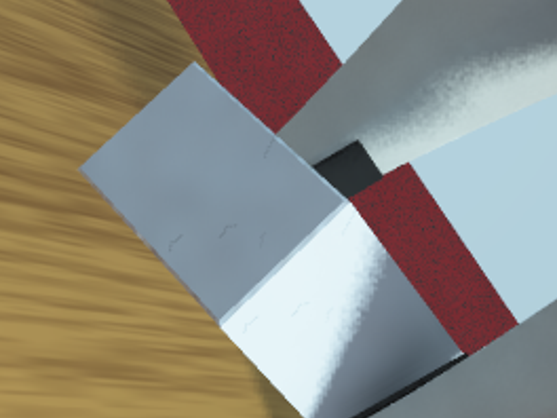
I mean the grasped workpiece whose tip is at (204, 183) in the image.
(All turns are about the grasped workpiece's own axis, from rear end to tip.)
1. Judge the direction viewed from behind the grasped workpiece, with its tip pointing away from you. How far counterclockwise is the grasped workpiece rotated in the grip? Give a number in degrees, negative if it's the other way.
-17
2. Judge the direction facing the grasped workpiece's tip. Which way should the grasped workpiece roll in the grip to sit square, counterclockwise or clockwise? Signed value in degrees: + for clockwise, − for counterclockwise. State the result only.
+17
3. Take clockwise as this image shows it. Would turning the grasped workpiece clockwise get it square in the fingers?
yes
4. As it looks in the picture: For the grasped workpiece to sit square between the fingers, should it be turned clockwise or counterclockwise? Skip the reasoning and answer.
clockwise
